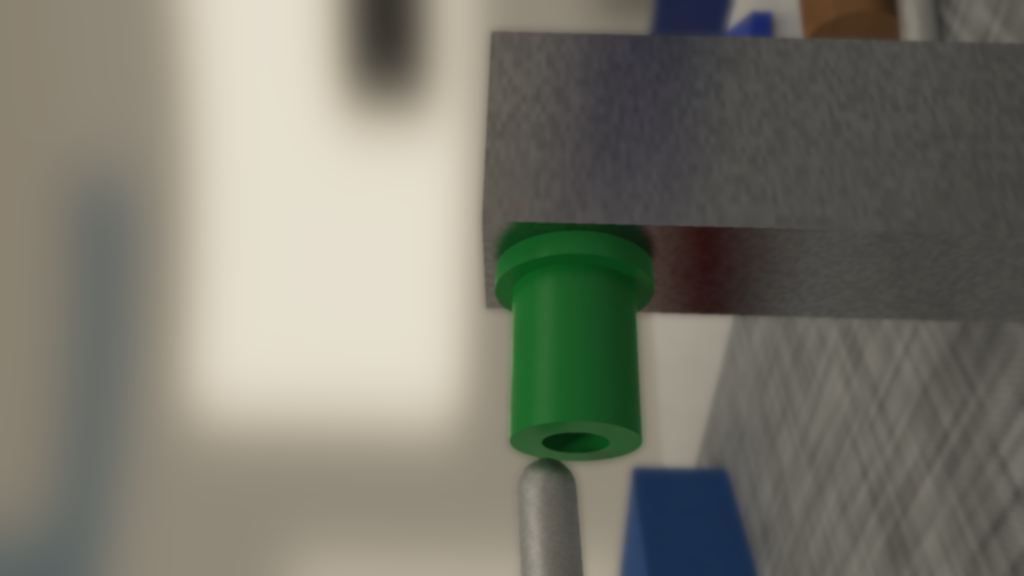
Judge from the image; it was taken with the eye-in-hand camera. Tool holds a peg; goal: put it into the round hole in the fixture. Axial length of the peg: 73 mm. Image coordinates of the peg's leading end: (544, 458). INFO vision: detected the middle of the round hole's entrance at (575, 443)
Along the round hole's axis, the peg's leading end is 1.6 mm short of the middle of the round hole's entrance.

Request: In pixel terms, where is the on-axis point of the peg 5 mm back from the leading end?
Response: (547, 509)
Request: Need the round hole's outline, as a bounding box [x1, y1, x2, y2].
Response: [541, 432, 609, 453]
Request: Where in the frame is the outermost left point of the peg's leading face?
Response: (530, 459)
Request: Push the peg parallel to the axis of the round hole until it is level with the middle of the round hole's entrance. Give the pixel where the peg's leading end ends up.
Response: (544, 443)
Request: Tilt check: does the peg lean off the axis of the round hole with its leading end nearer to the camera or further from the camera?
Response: Nearer
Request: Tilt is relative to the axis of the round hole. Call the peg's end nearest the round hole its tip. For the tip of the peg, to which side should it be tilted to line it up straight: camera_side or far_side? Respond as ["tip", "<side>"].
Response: ["tip", "far_side"]
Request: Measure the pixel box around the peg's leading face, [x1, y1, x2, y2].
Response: [530, 456, 558, 461]
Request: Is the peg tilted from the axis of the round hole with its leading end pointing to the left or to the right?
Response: Left
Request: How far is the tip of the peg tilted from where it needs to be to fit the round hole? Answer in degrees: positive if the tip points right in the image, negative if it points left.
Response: -4.0°
